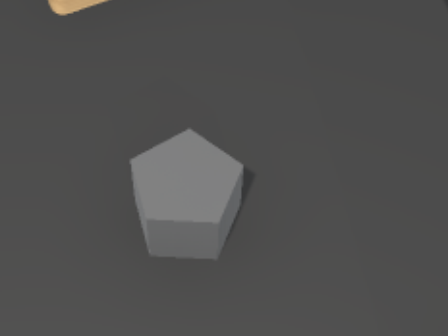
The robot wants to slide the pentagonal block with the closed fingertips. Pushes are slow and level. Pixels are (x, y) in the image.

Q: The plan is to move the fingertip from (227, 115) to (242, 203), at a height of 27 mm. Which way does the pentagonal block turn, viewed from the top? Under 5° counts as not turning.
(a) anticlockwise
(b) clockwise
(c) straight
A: b

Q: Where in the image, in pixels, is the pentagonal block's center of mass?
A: (186, 198)

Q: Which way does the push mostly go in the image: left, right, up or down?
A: down
